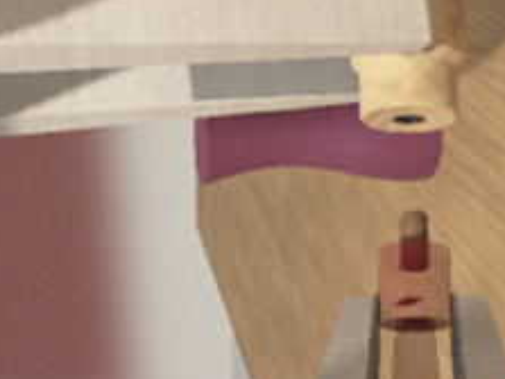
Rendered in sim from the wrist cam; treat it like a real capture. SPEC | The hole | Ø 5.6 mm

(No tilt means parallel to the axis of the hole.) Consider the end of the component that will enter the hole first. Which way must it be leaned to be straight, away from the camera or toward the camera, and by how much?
Toward the camera, 11°
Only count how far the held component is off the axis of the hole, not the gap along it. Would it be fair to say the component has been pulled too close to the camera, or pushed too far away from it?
pushed
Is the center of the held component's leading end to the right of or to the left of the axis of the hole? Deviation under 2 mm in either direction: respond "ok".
ok
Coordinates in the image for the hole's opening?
(409, 119)
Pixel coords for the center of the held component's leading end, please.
(414, 214)
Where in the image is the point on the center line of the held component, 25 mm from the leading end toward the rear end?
(415, 359)
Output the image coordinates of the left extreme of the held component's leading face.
(402, 214)
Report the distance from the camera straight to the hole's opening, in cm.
13.5 cm
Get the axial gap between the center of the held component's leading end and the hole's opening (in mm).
14.4 mm
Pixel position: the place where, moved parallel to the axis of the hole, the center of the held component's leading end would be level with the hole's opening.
(413, 133)
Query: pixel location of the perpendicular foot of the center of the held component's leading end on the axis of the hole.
(410, 205)
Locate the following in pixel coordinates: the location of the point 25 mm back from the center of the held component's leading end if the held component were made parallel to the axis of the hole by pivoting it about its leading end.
(415, 362)
